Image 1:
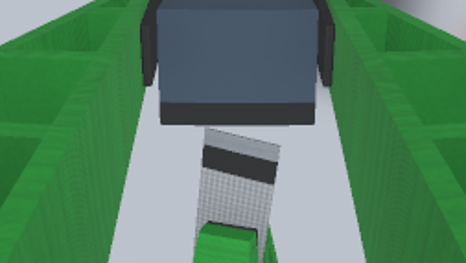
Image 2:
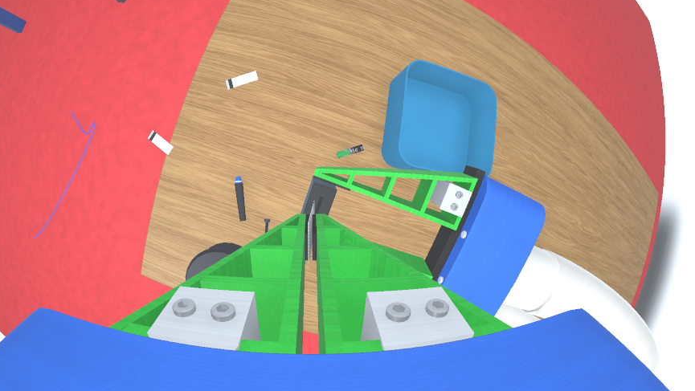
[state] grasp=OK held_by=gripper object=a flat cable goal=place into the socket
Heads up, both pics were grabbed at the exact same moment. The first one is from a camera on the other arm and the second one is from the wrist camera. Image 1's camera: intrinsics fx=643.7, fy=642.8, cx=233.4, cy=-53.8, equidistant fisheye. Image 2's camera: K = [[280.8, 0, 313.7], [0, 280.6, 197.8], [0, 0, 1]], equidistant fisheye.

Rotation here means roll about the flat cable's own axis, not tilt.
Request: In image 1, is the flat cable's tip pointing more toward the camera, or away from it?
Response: toward
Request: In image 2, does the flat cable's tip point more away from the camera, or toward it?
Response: away
